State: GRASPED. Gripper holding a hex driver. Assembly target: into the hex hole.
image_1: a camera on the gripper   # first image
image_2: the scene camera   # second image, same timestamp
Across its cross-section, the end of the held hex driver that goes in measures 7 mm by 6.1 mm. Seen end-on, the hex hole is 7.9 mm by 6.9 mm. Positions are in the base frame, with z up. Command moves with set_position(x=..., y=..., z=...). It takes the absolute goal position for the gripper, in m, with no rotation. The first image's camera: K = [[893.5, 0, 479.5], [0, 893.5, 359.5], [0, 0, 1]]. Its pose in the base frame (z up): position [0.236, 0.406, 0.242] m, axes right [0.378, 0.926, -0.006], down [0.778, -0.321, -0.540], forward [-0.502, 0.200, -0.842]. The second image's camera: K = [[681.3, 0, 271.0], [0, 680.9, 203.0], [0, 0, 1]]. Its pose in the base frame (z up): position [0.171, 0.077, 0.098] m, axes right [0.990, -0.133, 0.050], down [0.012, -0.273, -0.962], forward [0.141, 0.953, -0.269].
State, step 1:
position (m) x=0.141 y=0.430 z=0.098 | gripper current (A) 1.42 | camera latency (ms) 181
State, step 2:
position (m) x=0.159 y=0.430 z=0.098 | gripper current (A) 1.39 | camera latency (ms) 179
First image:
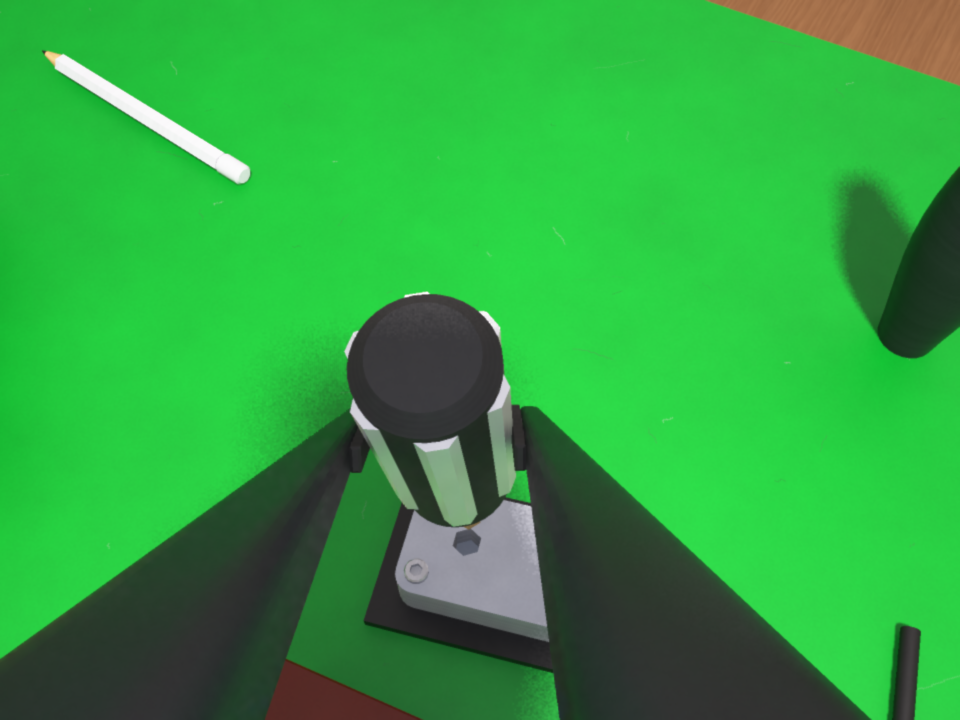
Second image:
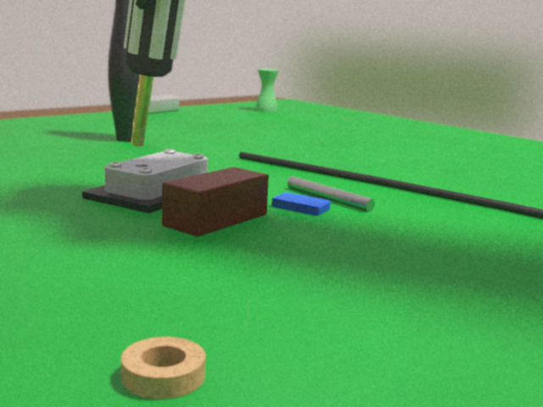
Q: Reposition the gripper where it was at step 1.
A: set_position(x=0.141, y=0.430, z=0.098)

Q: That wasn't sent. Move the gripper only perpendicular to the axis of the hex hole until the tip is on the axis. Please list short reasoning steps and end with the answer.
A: Now at x=0.159 y=0.430 z=0.098
Move by x=0.002 y=-0.002 z=0.000
x: 0.159 + 0.002 = 0.161
y: 0.430 - 0.002 = 0.428
z: 0.098 + 0.000 = 0.098
Answer: set_position(x=0.161, y=0.428, z=0.098)

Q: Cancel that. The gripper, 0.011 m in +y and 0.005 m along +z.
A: set_position(x=0.159, y=0.441, z=0.103)
